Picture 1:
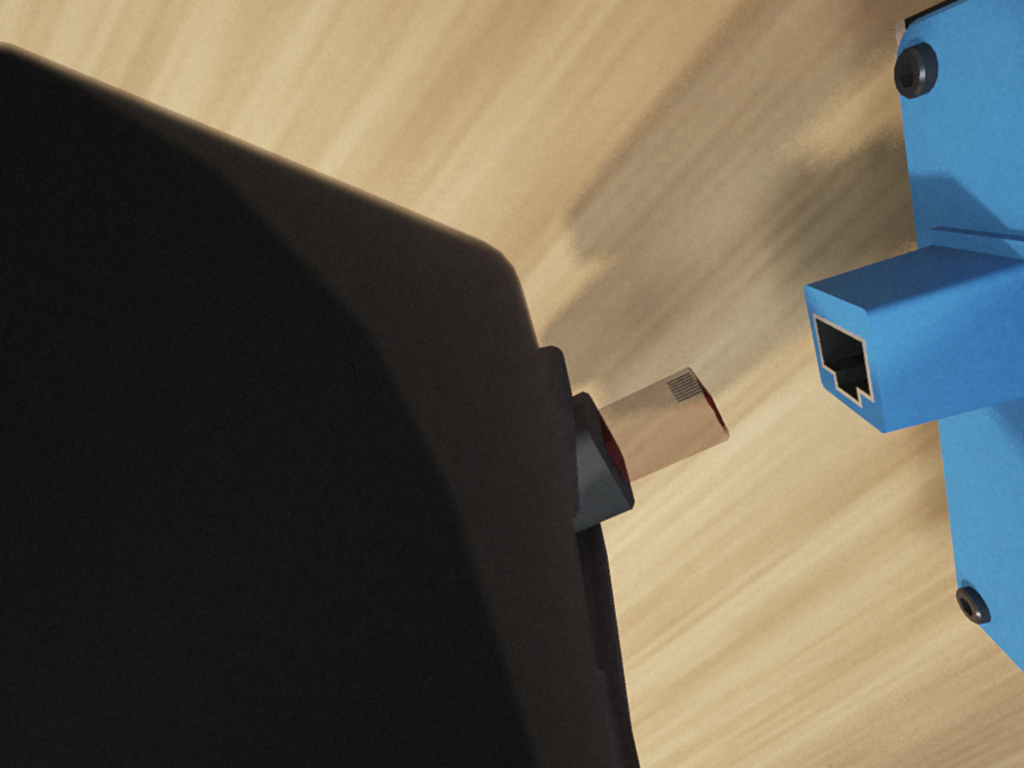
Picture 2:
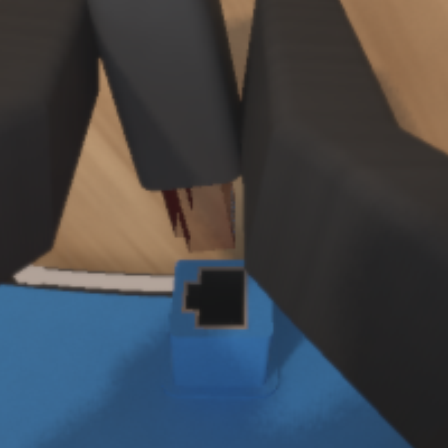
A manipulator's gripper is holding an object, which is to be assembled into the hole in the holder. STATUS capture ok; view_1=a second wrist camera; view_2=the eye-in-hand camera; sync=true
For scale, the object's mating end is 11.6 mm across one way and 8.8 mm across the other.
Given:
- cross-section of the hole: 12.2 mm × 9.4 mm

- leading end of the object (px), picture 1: [709, 399]
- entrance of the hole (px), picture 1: [841, 354]
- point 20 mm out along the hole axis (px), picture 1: [686, 399]
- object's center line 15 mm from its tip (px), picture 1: [610, 444]
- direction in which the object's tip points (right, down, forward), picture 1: [0.86, -0.44, -0.24]
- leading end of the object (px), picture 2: [213, 223]
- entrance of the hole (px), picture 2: [221, 297]
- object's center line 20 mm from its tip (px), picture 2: [187, 120]
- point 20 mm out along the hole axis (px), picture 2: [223, 214]
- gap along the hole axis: 16.9 mm
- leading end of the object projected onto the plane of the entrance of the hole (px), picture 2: [212, 291]
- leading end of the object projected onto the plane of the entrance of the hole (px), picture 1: [839, 362]
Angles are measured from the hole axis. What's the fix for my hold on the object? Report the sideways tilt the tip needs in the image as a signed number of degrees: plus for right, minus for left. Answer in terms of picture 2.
-10°
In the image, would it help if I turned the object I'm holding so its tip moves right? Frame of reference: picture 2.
No
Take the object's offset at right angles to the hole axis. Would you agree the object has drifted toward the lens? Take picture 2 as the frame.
No
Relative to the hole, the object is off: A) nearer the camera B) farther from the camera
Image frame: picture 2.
B
